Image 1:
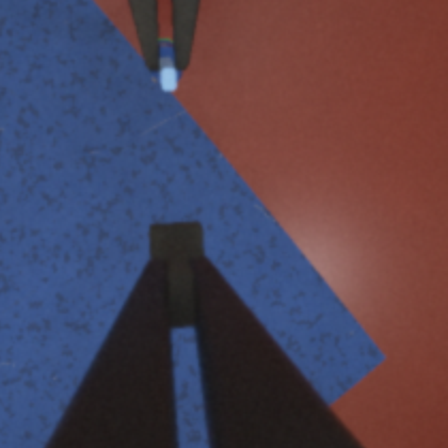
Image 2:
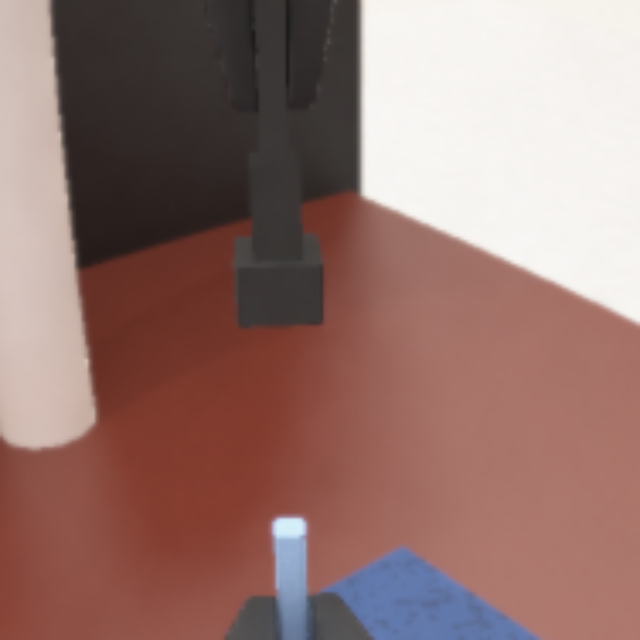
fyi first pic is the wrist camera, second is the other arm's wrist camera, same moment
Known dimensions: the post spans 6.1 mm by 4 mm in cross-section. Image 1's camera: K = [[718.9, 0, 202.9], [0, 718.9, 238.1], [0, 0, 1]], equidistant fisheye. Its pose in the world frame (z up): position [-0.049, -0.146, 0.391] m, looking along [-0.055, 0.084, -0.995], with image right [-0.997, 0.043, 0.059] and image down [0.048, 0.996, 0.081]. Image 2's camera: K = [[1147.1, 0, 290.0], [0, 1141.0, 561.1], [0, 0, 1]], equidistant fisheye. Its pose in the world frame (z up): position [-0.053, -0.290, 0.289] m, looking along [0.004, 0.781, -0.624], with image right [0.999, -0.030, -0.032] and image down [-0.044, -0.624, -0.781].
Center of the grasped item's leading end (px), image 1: (176, 251)
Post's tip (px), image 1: (168, 79)
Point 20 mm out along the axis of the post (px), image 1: (170, 87)
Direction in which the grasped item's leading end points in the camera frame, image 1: [-0.05, -0.16, 0.99]
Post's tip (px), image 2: (289, 527)
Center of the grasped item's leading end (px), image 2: (279, 308)
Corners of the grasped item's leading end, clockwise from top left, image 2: (237, 293), (318, 290), (324, 325), (236, 328)
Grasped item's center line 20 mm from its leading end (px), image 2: (275, 186)
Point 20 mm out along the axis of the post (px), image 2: (282, 377)
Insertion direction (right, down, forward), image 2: [0.04, 0.90, 0.43]
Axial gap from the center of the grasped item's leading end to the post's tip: 19.2 mm
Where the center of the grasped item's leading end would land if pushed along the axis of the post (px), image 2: (283, 424)
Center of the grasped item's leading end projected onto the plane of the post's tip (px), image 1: (174, 229)
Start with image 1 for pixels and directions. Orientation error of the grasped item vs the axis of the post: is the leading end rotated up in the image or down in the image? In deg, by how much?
Down, 8.7 degrees
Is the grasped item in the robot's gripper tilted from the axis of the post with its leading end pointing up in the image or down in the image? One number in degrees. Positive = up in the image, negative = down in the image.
-8.7
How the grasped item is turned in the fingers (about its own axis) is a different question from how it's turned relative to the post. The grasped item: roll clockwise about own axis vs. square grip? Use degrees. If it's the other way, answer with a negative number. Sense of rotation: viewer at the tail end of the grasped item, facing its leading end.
0.0
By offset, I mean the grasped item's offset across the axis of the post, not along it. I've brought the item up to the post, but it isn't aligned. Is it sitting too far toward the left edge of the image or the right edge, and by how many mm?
The right edge, 1.1 mm
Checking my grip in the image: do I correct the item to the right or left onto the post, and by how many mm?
Left, 1.1 mm
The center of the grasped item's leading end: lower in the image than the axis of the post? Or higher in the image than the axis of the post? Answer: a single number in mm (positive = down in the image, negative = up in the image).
41.6
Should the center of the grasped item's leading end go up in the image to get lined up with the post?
Yes
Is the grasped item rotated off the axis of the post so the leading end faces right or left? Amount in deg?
Right, 0.7 degrees
